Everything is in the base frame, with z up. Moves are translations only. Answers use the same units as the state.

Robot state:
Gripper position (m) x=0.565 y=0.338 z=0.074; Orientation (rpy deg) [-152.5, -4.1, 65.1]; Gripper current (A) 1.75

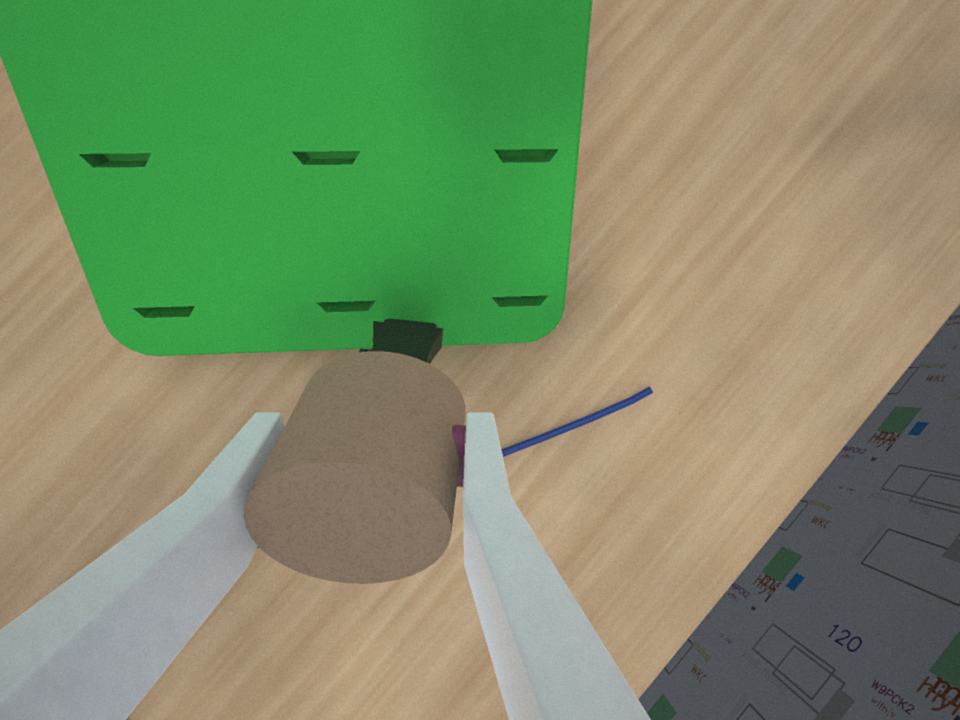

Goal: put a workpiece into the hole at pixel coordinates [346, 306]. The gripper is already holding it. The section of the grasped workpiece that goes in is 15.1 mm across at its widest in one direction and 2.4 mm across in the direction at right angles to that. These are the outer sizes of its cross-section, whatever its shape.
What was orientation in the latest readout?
[-152.5, -4.1, 65.1]
